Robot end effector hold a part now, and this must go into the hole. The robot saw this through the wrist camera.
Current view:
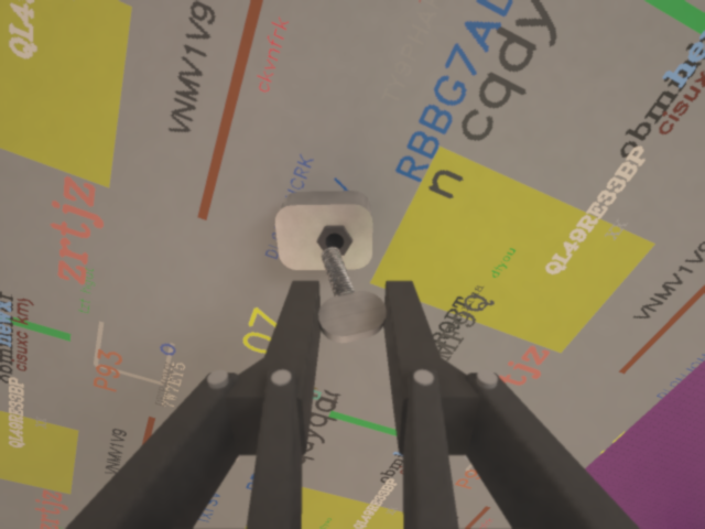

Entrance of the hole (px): (334,241)
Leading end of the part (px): (330,253)
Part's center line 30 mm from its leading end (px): (351,314)
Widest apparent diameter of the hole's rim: 19 px
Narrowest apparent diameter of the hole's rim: 17 px
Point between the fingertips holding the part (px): (352,304)
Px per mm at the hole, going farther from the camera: 2.0
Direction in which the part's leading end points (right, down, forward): [-0.29, -0.74, 0.60]
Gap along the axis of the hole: 0.023 m
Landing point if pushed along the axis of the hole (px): (332,231)
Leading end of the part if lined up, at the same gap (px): (332,265)
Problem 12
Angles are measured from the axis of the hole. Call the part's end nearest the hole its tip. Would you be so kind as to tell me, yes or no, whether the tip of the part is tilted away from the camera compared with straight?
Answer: No
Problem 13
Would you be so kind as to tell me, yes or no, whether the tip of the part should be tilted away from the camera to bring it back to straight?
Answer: Yes
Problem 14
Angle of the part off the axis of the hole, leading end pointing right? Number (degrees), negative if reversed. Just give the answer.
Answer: -19.7
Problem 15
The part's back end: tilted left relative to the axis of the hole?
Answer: No
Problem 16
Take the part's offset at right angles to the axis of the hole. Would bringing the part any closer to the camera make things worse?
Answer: Yes
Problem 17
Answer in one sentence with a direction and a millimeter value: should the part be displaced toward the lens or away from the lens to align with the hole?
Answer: It should be displaced 5 mm away from the lens.
